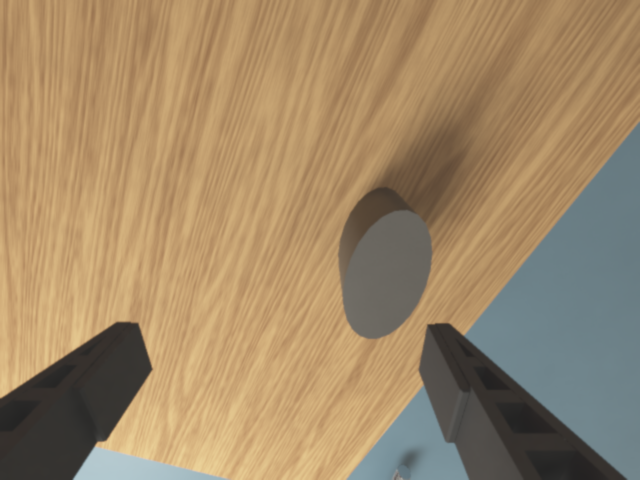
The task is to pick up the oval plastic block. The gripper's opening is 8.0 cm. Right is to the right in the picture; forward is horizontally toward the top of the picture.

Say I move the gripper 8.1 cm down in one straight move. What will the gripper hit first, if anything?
The oval plastic block

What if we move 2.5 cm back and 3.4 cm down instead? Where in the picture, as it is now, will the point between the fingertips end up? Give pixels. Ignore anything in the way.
[296, 332]

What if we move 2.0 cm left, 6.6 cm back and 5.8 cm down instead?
[266, 359]

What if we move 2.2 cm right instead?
[359, 346]

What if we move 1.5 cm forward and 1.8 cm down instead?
[288, 269]

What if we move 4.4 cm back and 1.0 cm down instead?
[293, 415]

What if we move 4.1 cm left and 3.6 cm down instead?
[193, 280]

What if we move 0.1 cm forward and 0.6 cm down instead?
[286, 330]
